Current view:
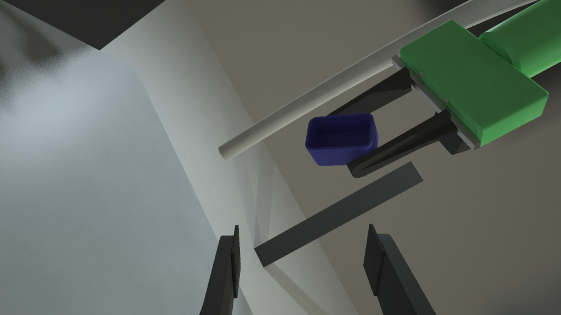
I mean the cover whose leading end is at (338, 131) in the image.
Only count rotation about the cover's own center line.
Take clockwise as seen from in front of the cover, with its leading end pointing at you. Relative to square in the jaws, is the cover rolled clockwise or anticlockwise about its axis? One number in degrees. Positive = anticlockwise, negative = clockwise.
-31
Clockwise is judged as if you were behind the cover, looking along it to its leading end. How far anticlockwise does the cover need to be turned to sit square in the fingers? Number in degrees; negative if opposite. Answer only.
-31
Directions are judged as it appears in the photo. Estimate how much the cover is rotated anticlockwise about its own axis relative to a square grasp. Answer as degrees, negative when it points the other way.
-31
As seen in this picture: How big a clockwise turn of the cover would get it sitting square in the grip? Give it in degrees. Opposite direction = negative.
-31
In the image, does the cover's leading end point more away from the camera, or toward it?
toward
